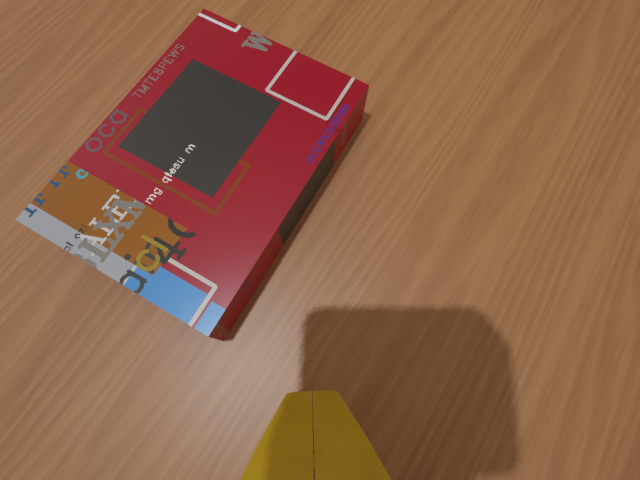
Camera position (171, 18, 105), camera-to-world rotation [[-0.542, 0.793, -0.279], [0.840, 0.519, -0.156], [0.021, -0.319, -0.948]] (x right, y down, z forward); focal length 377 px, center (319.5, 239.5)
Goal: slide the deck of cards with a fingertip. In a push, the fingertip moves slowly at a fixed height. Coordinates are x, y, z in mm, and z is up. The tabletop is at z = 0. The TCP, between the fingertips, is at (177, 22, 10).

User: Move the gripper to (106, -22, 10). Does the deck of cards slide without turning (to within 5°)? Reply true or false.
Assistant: false
